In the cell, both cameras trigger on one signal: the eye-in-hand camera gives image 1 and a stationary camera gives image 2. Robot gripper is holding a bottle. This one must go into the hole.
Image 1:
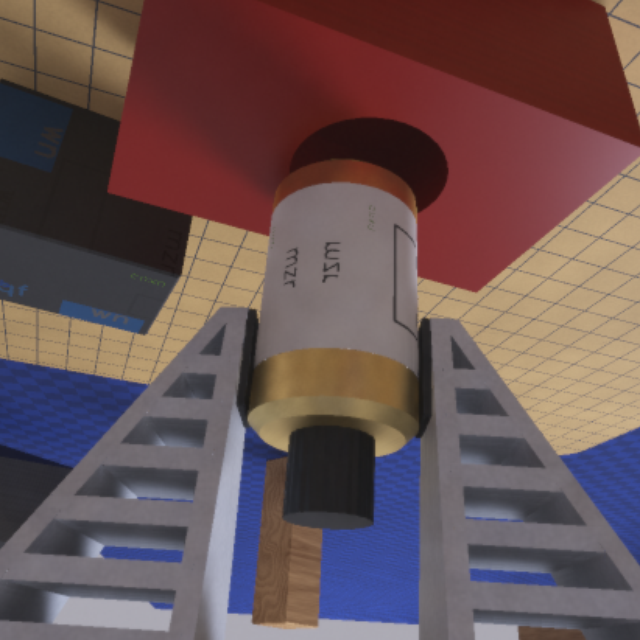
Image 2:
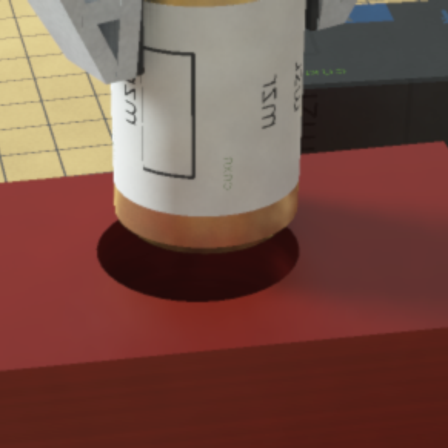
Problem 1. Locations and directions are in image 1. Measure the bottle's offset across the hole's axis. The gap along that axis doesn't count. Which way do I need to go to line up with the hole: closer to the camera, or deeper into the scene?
Closer to the camera.
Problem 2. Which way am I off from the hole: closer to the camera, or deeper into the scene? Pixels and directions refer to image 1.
Deeper into the scene.
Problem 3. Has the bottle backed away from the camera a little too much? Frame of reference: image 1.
Yes
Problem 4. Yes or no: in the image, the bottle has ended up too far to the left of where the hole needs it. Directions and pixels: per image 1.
Yes
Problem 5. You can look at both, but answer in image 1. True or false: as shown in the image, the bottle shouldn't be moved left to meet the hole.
True
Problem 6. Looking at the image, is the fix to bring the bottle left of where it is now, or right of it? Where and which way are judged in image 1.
The fix is to bring it right.
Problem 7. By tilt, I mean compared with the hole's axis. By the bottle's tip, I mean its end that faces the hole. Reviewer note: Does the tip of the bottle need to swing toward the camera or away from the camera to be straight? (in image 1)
The tip needs to swing 2° away from the camera.
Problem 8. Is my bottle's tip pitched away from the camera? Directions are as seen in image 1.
No.
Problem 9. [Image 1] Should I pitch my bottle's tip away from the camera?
Yes.
